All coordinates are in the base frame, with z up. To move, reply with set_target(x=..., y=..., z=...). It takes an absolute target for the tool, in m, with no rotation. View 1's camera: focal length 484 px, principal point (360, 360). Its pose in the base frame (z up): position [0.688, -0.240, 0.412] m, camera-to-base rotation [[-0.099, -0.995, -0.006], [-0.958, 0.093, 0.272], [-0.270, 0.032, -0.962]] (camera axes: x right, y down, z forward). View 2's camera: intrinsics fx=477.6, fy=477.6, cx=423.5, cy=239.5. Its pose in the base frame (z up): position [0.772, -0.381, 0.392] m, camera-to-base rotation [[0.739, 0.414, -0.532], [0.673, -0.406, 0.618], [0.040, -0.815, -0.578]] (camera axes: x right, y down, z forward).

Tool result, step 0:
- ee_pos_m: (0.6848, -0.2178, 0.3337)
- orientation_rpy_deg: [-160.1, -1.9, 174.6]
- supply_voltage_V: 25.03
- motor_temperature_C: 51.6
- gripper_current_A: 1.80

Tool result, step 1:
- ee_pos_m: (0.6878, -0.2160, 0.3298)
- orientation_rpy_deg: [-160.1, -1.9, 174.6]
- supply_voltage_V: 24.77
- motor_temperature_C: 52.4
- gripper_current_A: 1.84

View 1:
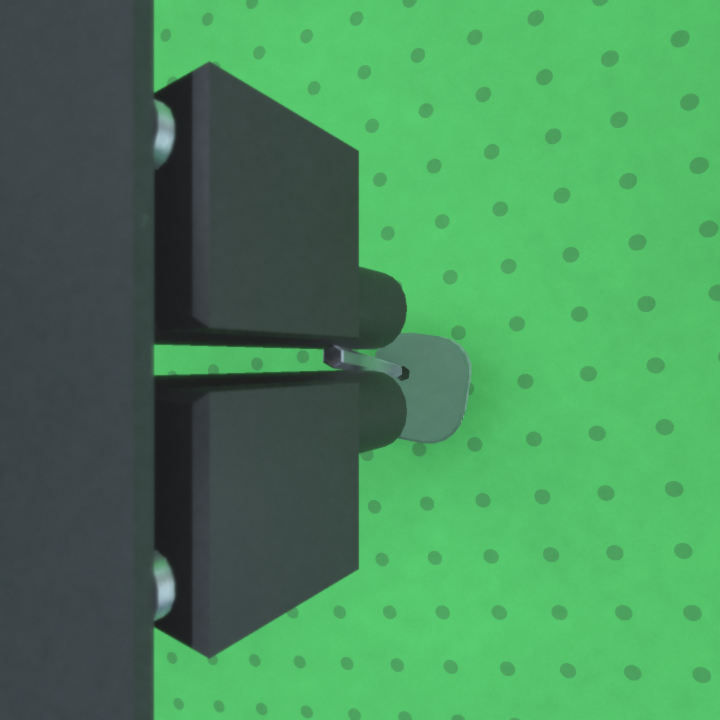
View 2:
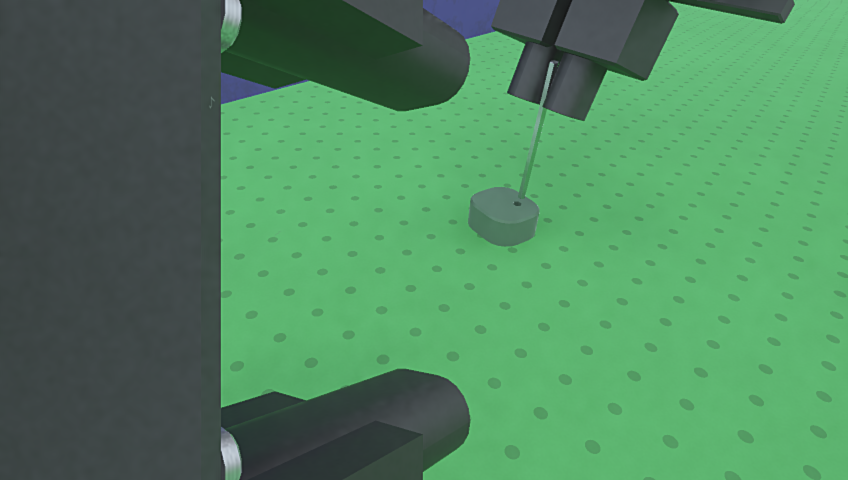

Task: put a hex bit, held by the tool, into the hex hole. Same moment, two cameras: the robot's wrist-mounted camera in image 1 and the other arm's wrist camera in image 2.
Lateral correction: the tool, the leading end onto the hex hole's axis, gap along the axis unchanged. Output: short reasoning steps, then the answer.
Now at (0.6878, -0.2160, 0.3298)
Move by (-0.0009, -0.0009, 0.0000)
x: 0.6878 - 0.0009 = 0.6869
y: -0.2160 - 0.0009 = -0.2169
z: 0.3298 + 0.0000 = 0.3298
Final answer: set_target(x=0.6869, y=-0.2169, z=0.3298)
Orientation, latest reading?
[-160.1, -1.9, 174.6]
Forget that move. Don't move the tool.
set_target(x=0.6878, y=-0.2160, z=0.3298)
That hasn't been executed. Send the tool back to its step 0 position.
set_target(x=0.6848, y=-0.2178, z=0.3337)
